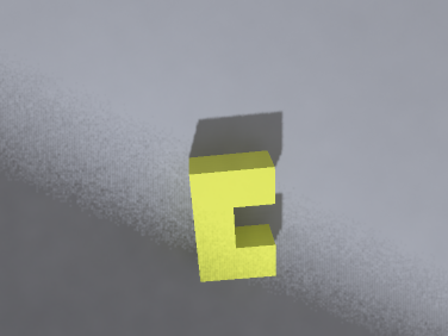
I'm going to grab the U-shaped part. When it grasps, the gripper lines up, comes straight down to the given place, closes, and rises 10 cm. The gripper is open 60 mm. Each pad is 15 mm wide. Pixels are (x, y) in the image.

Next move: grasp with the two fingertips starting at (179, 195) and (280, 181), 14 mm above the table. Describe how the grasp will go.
It's held firmly, and lifts cleanly.
